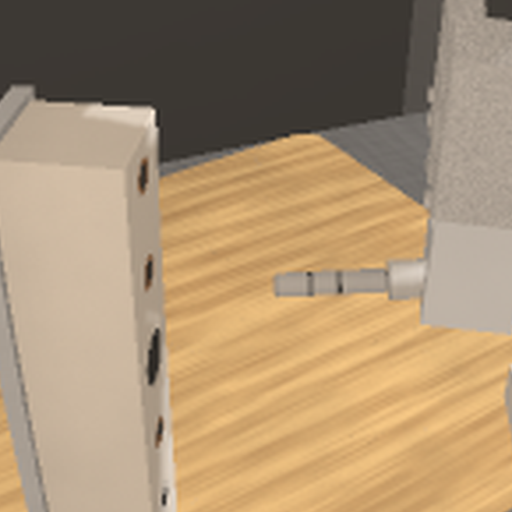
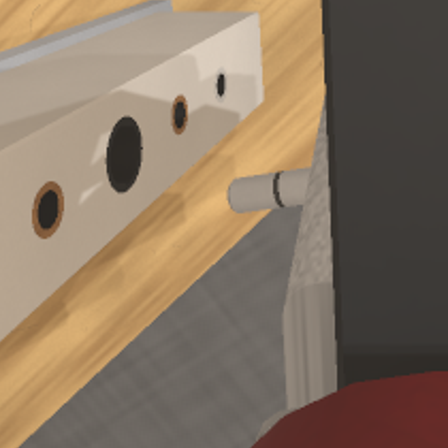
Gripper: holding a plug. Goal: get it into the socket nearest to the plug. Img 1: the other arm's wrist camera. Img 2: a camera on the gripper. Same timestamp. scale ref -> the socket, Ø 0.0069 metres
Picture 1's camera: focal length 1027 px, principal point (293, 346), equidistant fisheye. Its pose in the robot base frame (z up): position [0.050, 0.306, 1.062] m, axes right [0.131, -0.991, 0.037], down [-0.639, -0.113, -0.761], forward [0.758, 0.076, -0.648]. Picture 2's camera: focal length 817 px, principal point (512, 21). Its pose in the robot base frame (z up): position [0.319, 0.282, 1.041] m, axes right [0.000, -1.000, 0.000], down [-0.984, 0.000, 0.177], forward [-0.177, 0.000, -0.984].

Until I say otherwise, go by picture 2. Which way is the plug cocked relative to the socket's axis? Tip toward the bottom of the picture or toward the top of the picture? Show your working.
Tip at (232, 196)
10 mm back along its center line: (285, 188)
If it were straight, that would be at (288, 196)
The difference has a component of 7.7 px toward the top of the picture
At about 5.67 px/mm, that's 7.7 / 5.67 = 1.4 mm
Its rear end leans asin(1.4 / 10) = 8° that way, so its tip points toward the bottom of the picture
Final answer: down
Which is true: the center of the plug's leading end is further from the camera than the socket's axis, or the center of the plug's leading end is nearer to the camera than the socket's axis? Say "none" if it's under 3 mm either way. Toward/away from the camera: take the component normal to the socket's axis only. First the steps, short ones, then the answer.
Picture 2: tip at (232, 196), socket at (48, 209)
Picture 1: tip at (273, 285), socket at (148, 272)
Let g be the gap along the axis, d the offset away from picture 2's camera, and s the offset downward in picture 2
s ≈ -2.3 mm
In picture 2 it looks 28.9 mm out along the axis: 0.88 g + 0.48 d = 28.9
In picture 1 it looks -0.1 mm across the axis (down is positive): 0.97 d + 0.25 s = -0.1
Solving: g = 32.6 mm, d = 0.5 mm
Final answer: none
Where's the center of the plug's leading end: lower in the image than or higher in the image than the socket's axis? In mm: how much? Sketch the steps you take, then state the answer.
Tip at (232, 196), socket at (48, 209)
Gap along the axis ≈ 32.8 mm
Pushed straight in, it lands at (51, 196)
Its miss has a component of 13.4 px toward the top of the picture
Scale that way ≈ 5.72 px/mm
Offset = 13.4 / 5.72 = 2.3 mm
Final answer: 2.3 mm higher
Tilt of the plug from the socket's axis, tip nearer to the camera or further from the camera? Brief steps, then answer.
If it were straight, the plug would be seen about 72° from end-on
It's seen about 64° from end-on
Its rear end leans 72 - 64 = 8° nearer to the camera, so its tip points further from the camera
Final answer: further
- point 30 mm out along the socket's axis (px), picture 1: (261, 284)
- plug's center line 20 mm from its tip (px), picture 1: (350, 281)
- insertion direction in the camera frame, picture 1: [-0.99, -0.11, 0.08]
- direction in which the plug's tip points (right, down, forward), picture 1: [-1.00, 0.05, -0.01]
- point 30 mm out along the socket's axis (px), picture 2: (215, 209)
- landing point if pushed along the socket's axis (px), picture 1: (150, 272)
